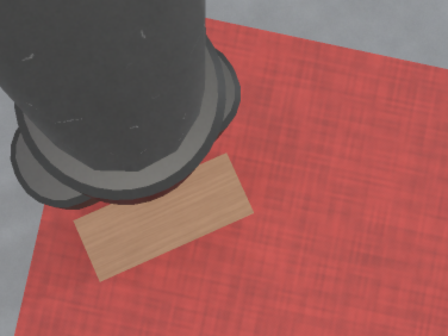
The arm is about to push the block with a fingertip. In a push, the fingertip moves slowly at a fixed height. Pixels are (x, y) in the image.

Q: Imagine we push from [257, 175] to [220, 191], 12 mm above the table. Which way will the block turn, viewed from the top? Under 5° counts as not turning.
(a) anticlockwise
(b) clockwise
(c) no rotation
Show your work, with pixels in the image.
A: In the image, it goes mostly left.
The center of mass is at [162, 217].
The push's line passes through the center of mass.
Pushing left, through the center of mass, slides it with almost no turn.
Answer: c
